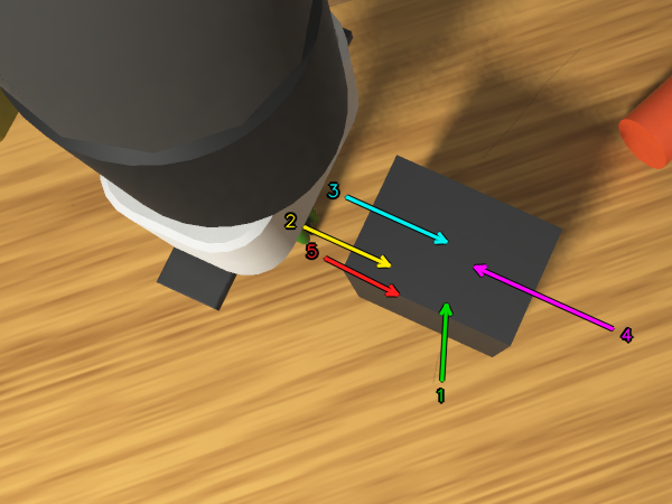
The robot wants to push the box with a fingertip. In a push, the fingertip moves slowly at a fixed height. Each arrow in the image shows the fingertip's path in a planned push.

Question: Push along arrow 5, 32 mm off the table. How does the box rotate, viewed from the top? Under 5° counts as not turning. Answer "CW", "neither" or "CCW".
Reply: CCW
